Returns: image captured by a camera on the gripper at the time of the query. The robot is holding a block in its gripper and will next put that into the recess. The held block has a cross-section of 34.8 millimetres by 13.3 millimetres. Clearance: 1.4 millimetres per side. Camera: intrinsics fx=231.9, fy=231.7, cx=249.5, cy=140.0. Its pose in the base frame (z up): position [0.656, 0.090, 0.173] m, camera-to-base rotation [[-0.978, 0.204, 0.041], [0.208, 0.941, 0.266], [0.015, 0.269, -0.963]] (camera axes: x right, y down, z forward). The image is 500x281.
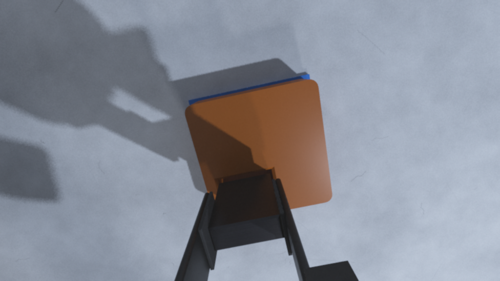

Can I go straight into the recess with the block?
Yes. It's lined up and straight, so guide it straight in.
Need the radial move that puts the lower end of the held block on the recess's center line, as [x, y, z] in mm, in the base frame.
[-0.3, 0.4, 0.0]
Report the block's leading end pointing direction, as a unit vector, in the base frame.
[0.00, 0.00, -1.00]
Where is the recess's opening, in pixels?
(247, 185)
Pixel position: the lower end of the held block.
(246, 186)
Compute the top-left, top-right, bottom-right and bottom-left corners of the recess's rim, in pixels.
(217, 180), (271, 169), (276, 191), (223, 201)
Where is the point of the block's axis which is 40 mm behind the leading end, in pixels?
(246, 222)
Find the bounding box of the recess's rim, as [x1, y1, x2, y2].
[217, 169, 276, 201]
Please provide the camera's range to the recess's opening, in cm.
16.3 cm
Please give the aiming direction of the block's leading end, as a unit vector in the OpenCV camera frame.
[-0.02, -0.27, 0.96]
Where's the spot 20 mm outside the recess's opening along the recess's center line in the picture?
(247, 201)
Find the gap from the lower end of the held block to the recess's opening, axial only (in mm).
1.4 mm
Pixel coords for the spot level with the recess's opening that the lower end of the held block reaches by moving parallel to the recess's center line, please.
(246, 185)
